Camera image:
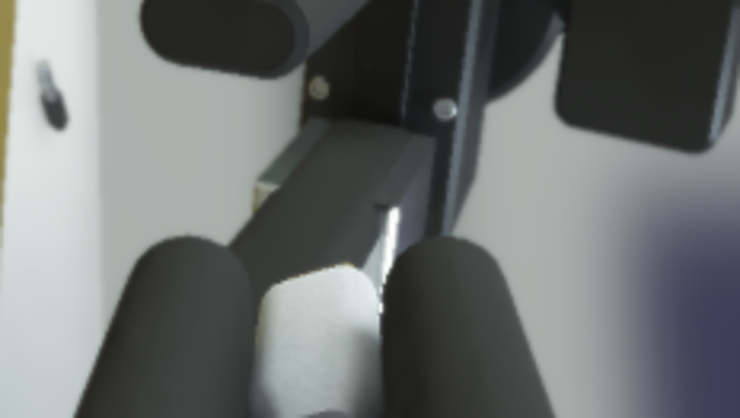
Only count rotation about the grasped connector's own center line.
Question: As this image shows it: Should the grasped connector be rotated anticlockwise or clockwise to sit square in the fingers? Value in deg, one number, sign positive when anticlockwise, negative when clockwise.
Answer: -17

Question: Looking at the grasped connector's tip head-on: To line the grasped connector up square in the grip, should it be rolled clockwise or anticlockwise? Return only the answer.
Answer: anticlockwise

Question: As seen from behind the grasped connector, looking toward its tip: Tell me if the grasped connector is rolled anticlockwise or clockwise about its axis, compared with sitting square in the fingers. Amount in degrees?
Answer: 17° anticlockwise
